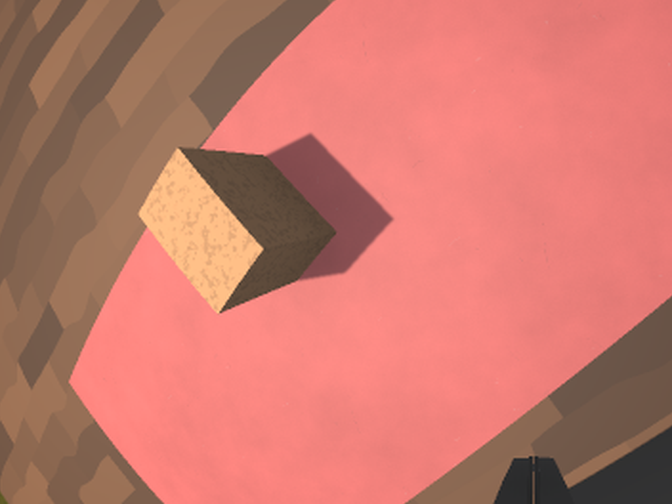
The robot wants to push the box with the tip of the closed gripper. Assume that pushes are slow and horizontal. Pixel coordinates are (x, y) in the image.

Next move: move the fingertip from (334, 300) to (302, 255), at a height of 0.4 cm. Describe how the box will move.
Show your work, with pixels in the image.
In the image, it goes mostly up.
The center of mass is at (242, 222). Projected to the push's height, it's at (276, 218).
The push's line passes through the center of mass.
Pushing up, through the center of mass, slides it with almost no turn.
Answer: It slides along with almost no turn.
